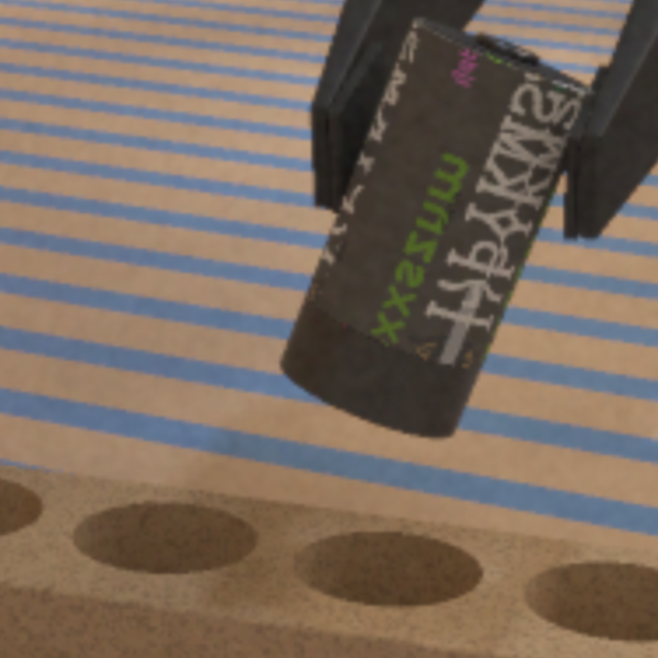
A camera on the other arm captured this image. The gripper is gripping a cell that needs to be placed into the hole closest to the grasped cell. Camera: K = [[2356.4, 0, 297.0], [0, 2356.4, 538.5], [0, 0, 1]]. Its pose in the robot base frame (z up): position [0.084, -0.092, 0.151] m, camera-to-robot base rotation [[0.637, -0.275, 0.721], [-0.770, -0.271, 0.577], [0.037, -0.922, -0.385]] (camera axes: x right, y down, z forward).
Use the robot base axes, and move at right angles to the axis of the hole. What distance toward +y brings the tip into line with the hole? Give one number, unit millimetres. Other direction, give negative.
-4

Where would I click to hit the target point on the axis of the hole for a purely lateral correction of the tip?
(396, 403)

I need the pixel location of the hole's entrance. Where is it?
(387, 567)

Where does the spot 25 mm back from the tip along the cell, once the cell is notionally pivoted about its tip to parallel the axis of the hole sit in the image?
(375, 222)

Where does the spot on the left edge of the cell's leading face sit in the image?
(278, 365)

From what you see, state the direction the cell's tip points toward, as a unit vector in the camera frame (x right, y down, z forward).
[-0.36, 0.89, 0.28]

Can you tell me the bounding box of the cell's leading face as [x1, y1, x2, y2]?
[278, 360, 454, 441]

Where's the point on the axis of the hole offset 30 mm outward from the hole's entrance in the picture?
(399, 365)

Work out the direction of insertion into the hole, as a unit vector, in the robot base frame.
[0.00, 0.00, -1.00]

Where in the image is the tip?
(366, 399)

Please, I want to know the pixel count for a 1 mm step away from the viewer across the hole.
2.8

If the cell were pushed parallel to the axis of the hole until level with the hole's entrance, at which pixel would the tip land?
(358, 563)

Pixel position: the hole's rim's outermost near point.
(386, 606)

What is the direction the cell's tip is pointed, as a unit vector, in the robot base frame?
[-0.27, 0.20, -0.94]

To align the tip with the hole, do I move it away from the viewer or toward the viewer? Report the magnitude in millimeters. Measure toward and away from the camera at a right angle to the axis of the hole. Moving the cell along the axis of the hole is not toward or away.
Toward, 1 mm

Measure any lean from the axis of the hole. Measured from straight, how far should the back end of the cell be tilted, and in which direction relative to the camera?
6°, toward the camera

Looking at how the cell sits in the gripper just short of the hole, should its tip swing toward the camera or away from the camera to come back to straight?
Its tip should swing 6° away from the camera.

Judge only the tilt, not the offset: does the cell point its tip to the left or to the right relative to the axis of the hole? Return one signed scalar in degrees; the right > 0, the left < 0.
-19

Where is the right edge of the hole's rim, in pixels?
(482, 573)

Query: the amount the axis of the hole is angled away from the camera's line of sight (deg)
67°
